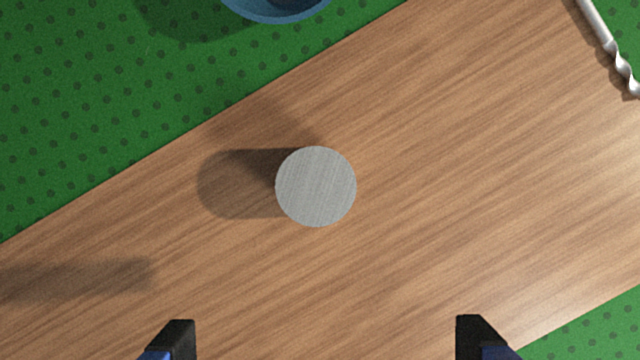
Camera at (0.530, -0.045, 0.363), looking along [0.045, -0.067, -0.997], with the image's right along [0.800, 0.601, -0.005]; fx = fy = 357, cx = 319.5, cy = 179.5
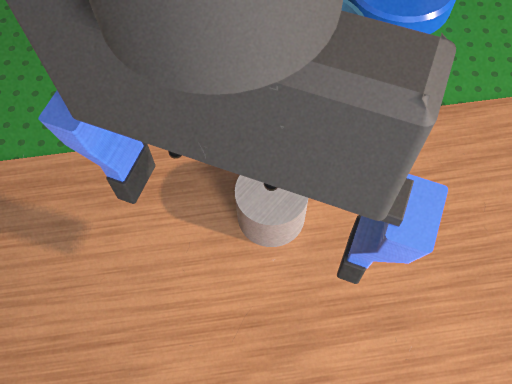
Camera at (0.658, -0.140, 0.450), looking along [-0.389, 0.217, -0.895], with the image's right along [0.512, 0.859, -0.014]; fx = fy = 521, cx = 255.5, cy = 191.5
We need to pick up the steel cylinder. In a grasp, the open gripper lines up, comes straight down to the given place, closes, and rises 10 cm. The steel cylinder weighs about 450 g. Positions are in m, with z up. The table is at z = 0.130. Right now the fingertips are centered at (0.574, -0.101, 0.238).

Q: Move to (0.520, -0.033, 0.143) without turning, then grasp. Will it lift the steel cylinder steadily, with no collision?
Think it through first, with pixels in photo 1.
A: Open fingertips: (243, 125) and (397, 122)
Their height above the table: 0.013 m
Way in: clear.
Between the pads: nothing. They close 0.004 m to the side of it.
Answer: No
